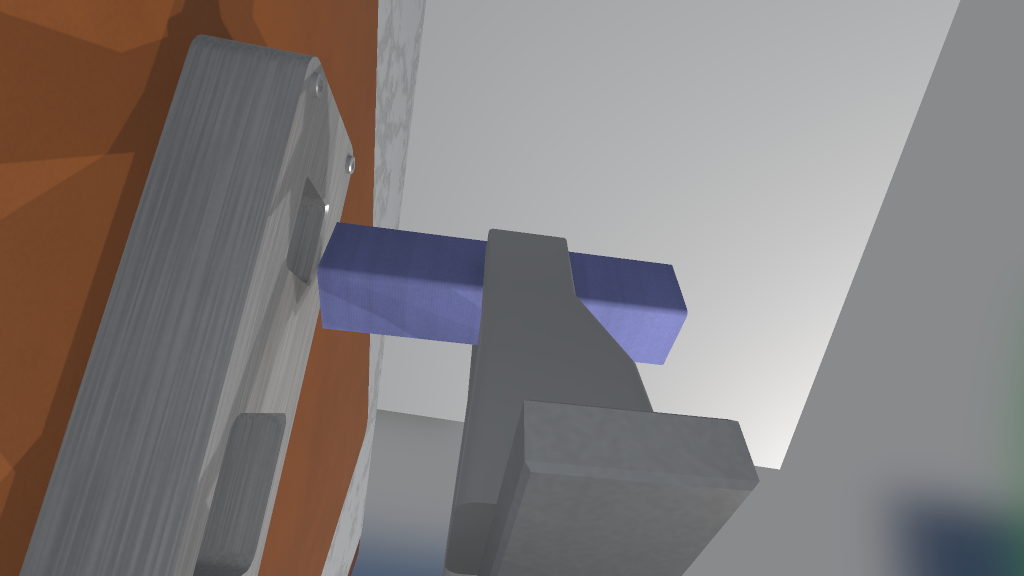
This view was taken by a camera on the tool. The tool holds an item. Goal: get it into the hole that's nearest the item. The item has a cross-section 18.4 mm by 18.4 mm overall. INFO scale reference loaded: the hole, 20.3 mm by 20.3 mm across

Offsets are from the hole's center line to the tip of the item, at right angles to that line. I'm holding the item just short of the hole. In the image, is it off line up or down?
down
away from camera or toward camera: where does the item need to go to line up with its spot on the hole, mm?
toward camera, 2 mm
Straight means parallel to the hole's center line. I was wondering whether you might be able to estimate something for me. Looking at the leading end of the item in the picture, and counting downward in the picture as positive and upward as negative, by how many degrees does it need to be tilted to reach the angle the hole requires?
-2.8°
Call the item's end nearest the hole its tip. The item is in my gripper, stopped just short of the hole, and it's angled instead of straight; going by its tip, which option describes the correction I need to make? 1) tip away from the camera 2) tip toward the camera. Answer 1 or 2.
1
